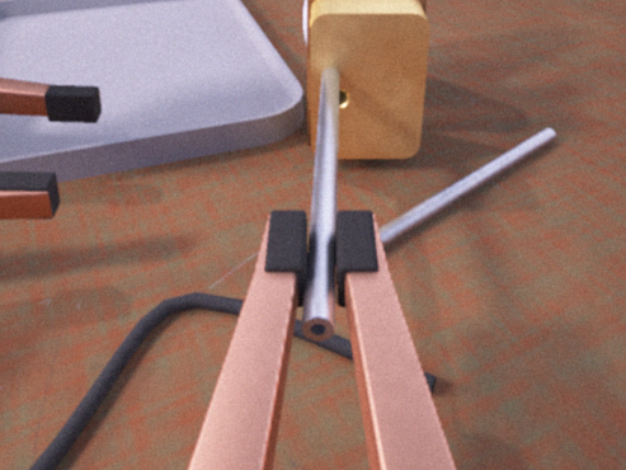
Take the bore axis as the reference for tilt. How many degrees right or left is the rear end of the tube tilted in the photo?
2° left.

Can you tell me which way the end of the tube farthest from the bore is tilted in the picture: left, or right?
Left

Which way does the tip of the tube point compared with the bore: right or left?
Right

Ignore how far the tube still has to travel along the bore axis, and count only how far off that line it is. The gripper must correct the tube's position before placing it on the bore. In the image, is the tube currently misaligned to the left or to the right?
To the left

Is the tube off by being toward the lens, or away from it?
Toward the lens, 10.9 mm.

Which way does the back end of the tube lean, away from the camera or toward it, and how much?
Toward the camera, 2 degrees.

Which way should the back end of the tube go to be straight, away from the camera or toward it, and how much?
Away from the camera, 2 degrees.

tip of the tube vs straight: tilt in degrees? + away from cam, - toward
+2°
